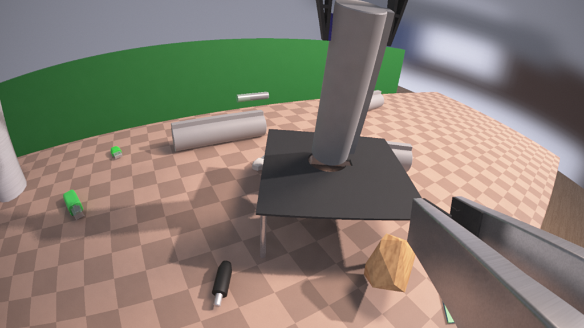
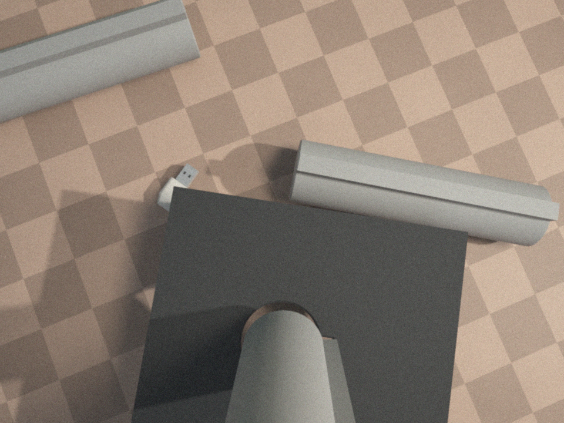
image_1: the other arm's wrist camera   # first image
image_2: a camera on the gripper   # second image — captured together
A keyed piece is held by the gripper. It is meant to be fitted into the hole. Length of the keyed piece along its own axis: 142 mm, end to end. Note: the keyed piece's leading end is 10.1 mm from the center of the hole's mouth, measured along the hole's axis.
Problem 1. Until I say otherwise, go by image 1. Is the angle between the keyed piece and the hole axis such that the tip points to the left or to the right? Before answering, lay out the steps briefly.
Tip at x=329, y=152
50 mm back along its center line: x=339, y=111
If it were straight, that would be at x=338, y=103
The difference has a component of 2.4 px to the right
At about 1.14 px/mm, that's 2.4 / 1.14 = 2.1 mm
Its tail end leans asin(2.1 / 50) = 2° that way, so its tip points to the left
Answer: Left
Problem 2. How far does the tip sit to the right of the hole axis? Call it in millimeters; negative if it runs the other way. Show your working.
Tip at x=329, y=152, hole at x=327, y=160
Gap along the axis ≈ 10.1 mm
Pushed straight in, it lands at x=328, y=161
Its miss has a component of 1.2 px to the right
Scale that way ≈ 1.0 px/mm
Offset = 1.2 / 1.0 = 1.2 mm
Answer: 1.2
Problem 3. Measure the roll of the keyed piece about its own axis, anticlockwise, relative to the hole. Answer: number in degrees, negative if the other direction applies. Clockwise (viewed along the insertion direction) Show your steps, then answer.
Across its tip, its midline runs from x=309, y=153 to x=349, y=151
Matched to the hole, that would run from x=309, y=151 to x=349, y=153
So it's rolled about 9° anticlockwise
Answer: 9
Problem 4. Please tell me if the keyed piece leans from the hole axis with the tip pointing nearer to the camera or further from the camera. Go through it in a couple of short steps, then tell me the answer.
If it were straight, the keyed piece would be seen about 62° from end-on
It's seen about 46° from end-on
Its tail end leans 62 - 46 = 16° nearer to the camera, so its tip points further from the camera
Answer: Further
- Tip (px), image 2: x=283, y=347
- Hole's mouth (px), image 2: x=280, y=342
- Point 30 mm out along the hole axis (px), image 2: x=282, y=355
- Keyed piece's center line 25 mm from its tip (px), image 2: x=282, y=376
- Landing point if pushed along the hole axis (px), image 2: x=282, y=343
